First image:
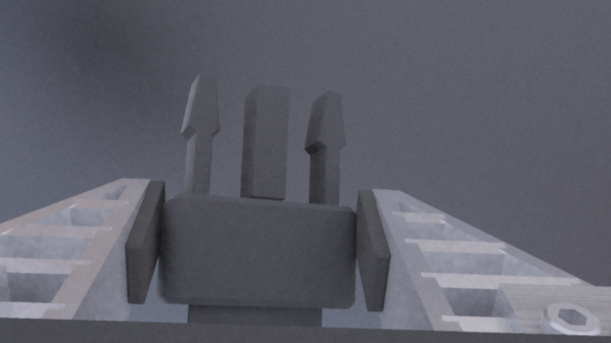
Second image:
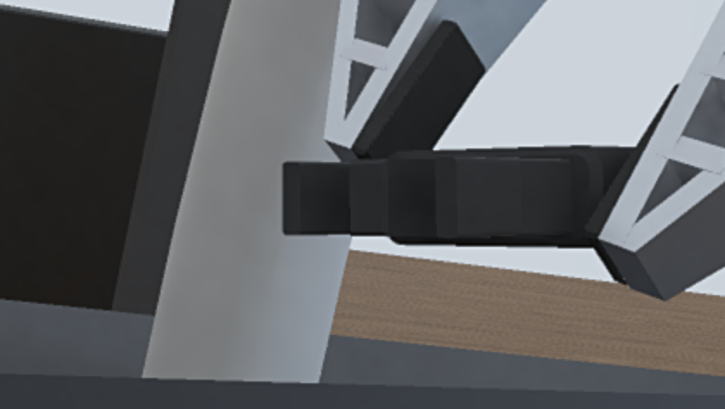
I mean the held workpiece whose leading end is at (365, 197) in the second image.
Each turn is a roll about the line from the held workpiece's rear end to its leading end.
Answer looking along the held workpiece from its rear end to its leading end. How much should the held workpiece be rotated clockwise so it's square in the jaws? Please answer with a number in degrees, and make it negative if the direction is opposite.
-16
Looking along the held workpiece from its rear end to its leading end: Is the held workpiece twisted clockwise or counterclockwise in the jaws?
clockwise
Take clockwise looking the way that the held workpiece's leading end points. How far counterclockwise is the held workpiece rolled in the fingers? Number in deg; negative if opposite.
-16
